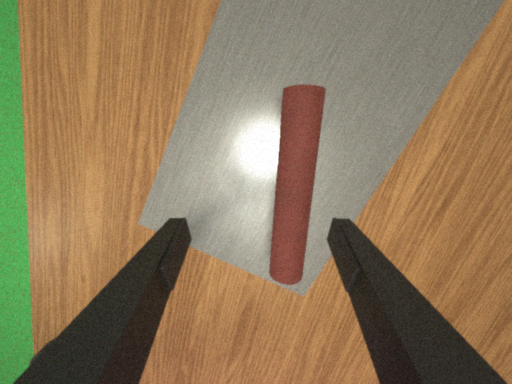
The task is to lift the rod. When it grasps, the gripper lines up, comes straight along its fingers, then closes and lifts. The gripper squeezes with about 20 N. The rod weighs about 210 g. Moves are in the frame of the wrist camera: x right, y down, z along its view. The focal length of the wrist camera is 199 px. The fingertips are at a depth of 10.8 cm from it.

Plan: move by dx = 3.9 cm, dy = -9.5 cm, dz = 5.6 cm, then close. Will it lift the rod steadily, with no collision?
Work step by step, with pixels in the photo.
Open fingertips: [259, 101] and [352, 100]
Their height above the table: 4.5 cm
Way in: clear.
Between the pads: nothing. They close 0.4 cm short of it.
Answer: No.
